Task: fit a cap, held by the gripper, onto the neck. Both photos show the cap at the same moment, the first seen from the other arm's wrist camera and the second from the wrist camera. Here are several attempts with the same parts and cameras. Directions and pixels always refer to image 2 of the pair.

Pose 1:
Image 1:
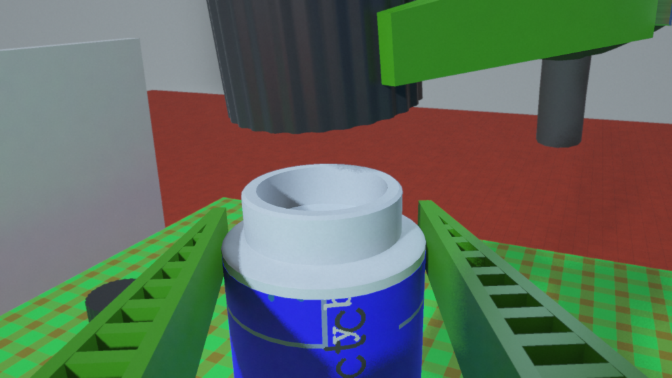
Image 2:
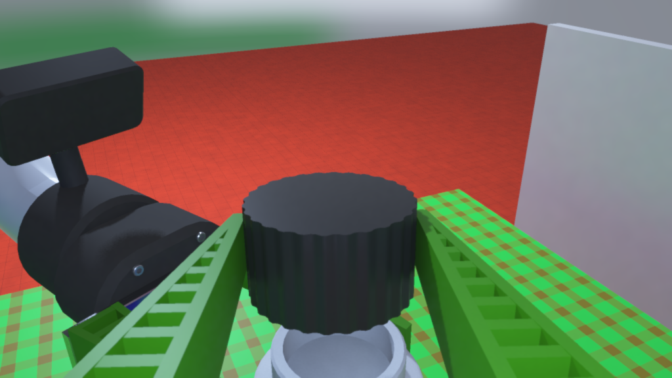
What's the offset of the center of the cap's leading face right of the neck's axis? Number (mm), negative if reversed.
-2.3

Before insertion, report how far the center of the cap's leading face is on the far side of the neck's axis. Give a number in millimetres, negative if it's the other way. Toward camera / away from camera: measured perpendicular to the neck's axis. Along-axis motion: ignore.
-0.4

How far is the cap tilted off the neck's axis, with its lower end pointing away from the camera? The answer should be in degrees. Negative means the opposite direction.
-7

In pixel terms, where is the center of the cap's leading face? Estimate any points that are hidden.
[331, 286]

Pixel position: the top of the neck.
[338, 344]

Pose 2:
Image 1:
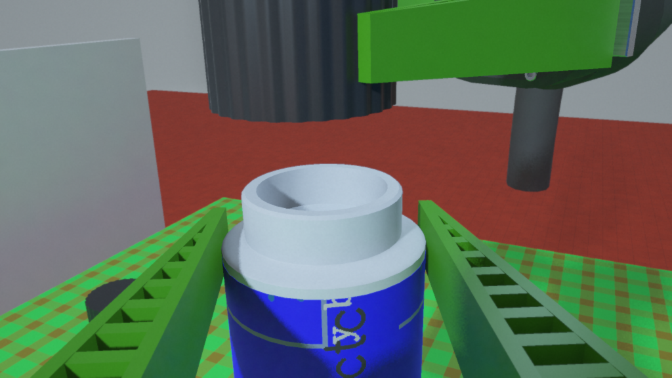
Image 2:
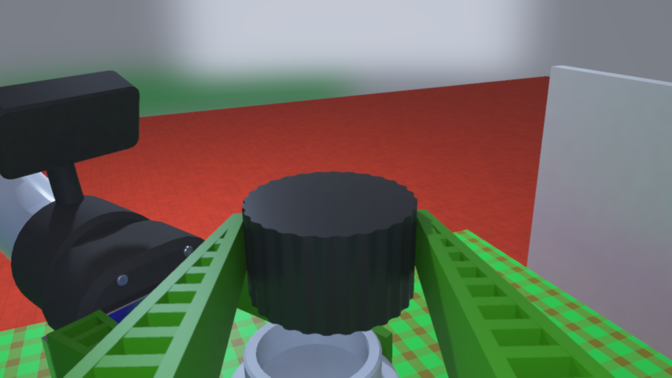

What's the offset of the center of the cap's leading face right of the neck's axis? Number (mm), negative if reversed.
6.9

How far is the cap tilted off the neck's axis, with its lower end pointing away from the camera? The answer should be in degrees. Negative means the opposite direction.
0

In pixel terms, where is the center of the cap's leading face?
[331, 285]

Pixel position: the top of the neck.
[312, 347]

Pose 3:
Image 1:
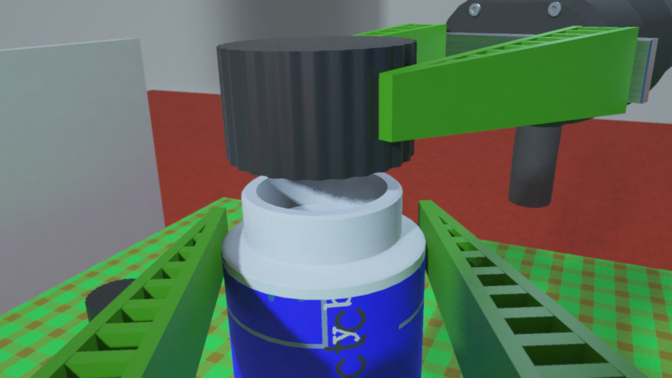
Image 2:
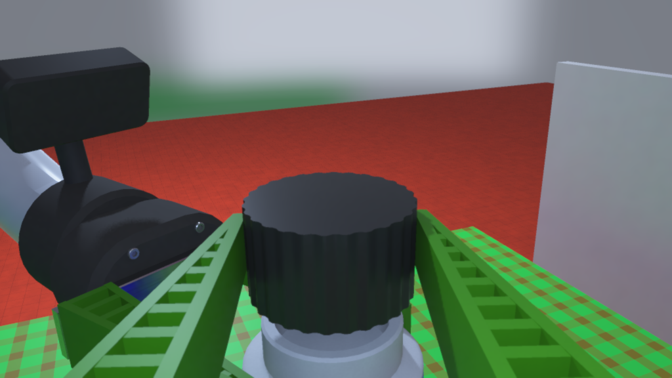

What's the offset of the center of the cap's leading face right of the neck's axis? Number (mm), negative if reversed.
0.0

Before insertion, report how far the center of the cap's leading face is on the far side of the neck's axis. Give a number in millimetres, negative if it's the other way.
0.0

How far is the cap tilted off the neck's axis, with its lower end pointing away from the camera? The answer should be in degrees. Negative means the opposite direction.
0

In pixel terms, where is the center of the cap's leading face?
[331, 286]

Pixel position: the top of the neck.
[332, 314]

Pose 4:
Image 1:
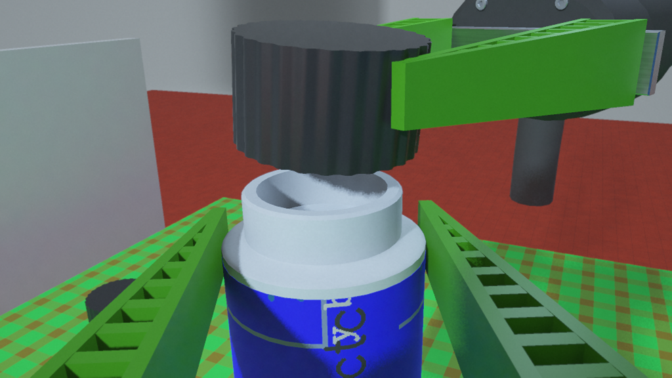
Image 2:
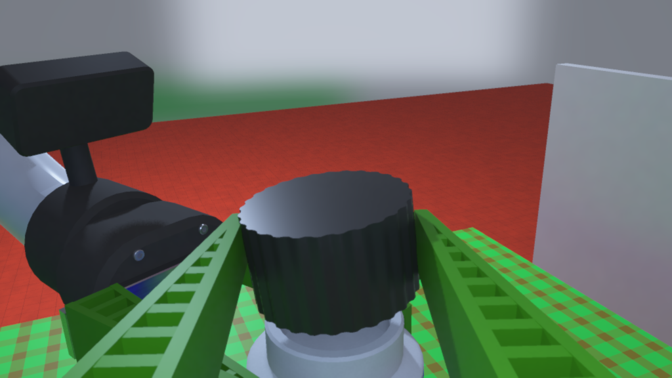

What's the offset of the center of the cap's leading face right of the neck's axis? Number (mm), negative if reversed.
1.2

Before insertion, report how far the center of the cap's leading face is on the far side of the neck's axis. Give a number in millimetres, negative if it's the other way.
-3.3

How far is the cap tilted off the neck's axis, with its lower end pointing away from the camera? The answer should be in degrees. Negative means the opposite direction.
0

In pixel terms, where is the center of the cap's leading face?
[337, 285]

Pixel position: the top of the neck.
[334, 315]

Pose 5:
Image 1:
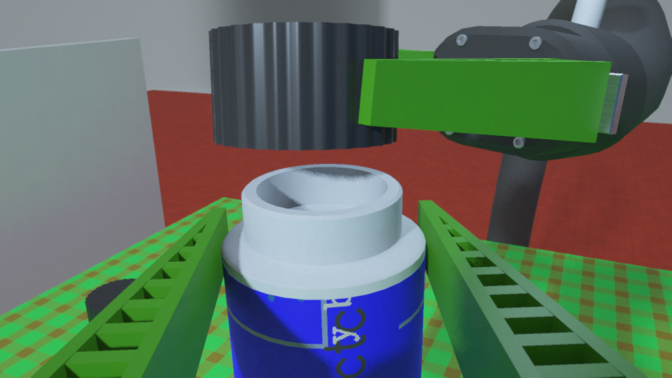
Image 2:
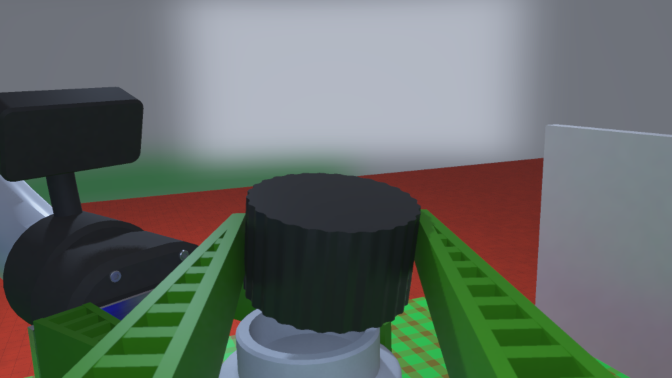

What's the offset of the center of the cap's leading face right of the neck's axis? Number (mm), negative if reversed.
6.4

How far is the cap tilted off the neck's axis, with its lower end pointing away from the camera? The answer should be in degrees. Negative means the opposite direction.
7

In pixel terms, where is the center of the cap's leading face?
[326, 286]

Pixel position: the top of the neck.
[308, 324]
